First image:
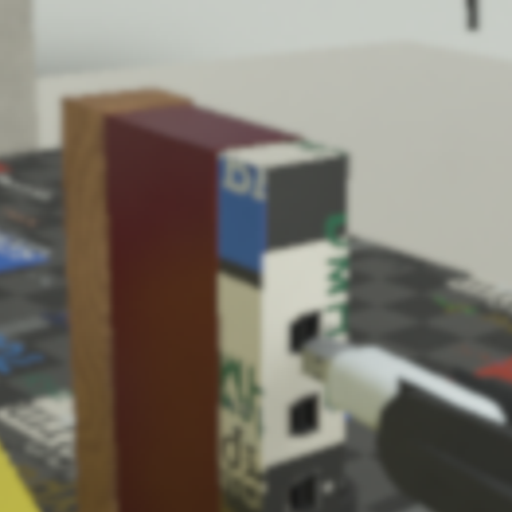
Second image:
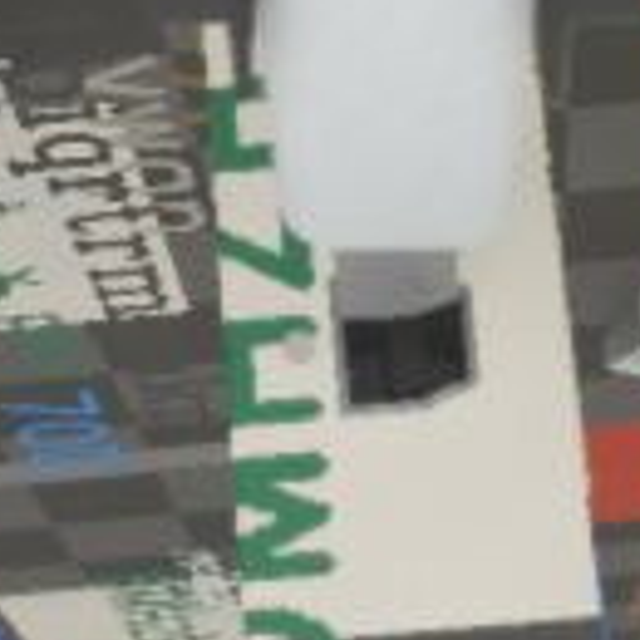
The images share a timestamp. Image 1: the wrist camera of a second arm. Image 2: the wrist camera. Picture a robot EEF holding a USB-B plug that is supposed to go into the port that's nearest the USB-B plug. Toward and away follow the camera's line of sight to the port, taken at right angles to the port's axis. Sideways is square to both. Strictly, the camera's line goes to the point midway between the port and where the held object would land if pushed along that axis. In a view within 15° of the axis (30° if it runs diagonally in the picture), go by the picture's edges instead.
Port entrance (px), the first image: x=304, y=333
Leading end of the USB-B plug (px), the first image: x=314, y=356
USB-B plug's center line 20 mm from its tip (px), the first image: x=378, y=388
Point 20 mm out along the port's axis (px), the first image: x=368, y=361
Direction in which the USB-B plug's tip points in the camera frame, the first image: [-0.71, -0.28, 0.65]
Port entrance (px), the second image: x=404, y=340
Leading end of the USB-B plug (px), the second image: x=396, y=259
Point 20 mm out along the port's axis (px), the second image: x=403, y=195
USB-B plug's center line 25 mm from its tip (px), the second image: x=396, y=38
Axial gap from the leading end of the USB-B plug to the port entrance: 3.2 mm
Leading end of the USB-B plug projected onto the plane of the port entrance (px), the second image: x=397, y=280
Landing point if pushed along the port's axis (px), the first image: x=304, y=352

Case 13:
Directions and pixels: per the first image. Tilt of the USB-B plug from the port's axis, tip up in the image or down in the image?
Up

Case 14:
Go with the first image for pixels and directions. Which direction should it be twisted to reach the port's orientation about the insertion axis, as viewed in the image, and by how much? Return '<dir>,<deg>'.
counterclockwise,5

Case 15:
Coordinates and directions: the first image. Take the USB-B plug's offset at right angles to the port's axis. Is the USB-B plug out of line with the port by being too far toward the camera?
No

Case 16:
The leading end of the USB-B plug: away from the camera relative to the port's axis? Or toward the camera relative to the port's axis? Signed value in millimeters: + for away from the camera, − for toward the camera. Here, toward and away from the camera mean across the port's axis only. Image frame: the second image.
4.1
